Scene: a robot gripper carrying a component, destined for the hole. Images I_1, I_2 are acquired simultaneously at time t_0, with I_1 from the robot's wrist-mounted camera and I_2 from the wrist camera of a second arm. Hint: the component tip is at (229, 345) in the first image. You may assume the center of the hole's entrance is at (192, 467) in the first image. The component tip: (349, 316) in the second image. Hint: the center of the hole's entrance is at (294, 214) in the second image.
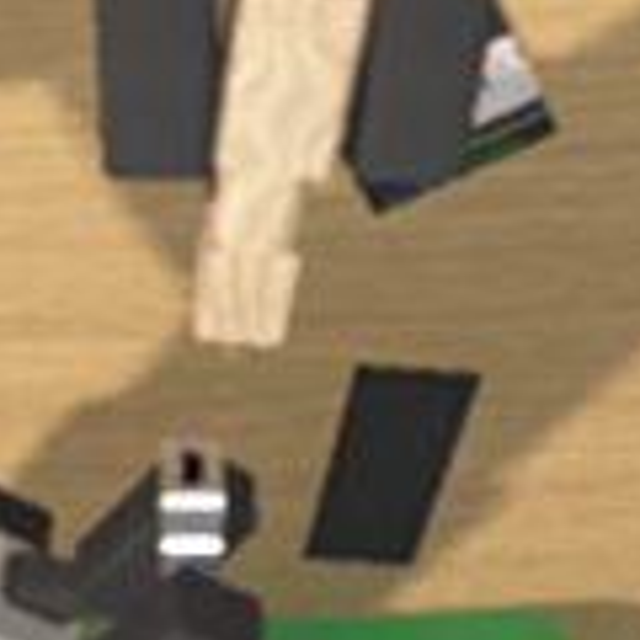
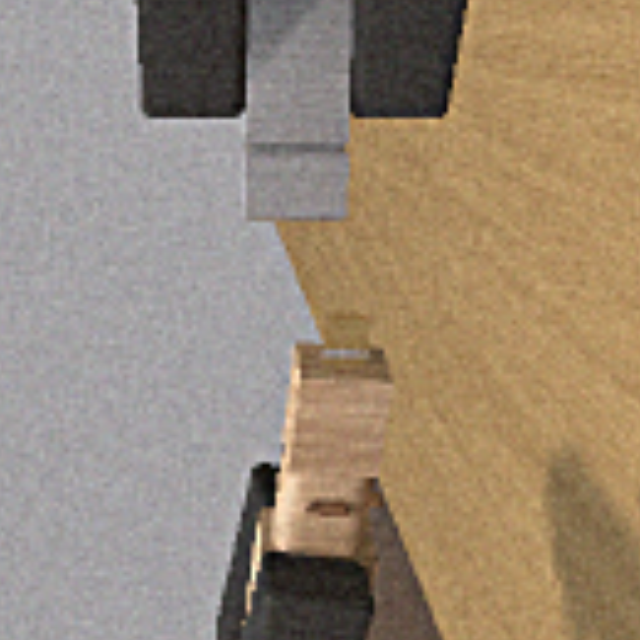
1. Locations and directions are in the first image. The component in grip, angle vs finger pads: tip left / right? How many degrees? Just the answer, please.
6° left

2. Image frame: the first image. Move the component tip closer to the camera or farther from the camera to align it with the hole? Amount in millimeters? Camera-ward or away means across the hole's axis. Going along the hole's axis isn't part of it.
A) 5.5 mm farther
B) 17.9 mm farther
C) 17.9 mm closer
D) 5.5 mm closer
D

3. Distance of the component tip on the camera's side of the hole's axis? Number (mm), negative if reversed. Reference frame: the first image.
-5.5

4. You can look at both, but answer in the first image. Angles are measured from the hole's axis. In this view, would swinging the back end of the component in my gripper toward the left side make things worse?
No

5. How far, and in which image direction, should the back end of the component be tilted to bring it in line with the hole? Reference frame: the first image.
6° to the left

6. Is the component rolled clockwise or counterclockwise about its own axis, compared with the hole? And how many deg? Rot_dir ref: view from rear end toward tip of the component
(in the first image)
Hard to tell from this view: probably between 9° clockwise and 19° counterclockwise. A closer look or another angle would help.

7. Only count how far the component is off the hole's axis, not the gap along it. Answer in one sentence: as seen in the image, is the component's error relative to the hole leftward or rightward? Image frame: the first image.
Its error is rightward.

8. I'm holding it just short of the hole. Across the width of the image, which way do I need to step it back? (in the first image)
To the left.

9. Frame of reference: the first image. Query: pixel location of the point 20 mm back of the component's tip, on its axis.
(263, 170)

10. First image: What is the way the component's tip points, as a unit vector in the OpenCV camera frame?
[-0.11, 0.80, 0.60]

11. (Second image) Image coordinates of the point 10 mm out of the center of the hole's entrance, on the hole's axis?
(291, 325)

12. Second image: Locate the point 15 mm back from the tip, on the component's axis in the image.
(328, 458)

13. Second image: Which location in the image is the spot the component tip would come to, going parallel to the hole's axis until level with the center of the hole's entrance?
(352, 204)

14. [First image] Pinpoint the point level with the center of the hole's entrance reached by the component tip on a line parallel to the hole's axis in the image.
(226, 427)

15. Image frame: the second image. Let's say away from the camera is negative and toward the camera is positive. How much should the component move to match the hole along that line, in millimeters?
+3.8 mm

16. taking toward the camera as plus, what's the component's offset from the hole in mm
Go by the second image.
-3.8 mm

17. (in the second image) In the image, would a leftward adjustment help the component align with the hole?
Yes

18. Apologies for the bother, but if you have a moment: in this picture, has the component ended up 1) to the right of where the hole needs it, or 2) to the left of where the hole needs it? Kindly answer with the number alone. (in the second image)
1
